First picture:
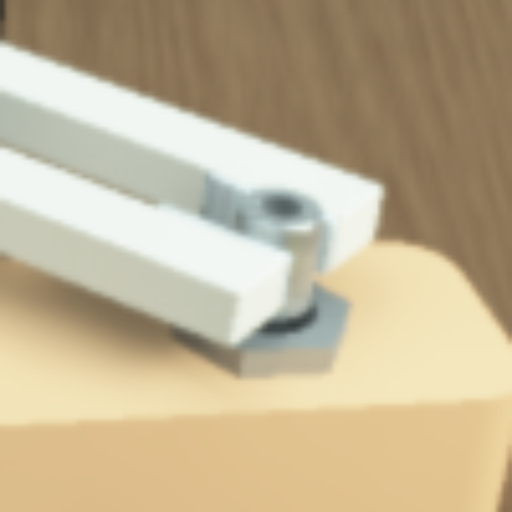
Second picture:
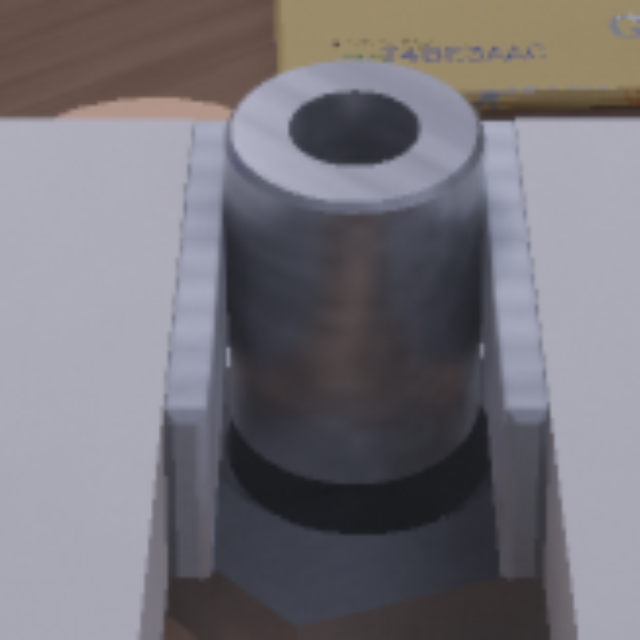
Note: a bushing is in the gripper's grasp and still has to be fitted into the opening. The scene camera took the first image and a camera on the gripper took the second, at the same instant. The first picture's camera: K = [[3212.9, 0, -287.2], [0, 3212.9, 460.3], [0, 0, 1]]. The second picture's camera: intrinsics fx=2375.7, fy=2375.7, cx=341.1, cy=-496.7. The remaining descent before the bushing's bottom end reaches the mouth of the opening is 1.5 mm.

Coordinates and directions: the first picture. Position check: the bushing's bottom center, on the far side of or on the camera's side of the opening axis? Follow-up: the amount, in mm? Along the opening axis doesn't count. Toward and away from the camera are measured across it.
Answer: 0 mm
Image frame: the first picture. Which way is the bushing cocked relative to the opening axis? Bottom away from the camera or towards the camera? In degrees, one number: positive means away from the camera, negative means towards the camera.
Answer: -0.1
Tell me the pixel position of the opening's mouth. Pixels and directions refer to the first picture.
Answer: [264, 307]
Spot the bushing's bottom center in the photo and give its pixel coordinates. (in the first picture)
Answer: [266, 298]
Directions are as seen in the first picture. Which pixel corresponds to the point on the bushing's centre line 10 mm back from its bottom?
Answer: [276, 240]
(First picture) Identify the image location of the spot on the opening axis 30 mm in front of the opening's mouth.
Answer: [292, 131]
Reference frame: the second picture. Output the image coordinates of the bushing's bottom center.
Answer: [354, 394]
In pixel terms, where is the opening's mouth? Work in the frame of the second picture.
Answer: [359, 419]
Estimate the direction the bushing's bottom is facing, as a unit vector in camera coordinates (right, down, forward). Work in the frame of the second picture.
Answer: [0.00, 0.95, 0.33]
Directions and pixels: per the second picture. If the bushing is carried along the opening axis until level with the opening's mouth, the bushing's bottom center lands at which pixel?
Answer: [354, 418]
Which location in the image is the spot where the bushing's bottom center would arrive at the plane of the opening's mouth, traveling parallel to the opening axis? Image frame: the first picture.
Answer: [265, 306]
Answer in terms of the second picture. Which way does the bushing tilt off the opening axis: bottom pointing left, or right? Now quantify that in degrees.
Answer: 0.0 degrees
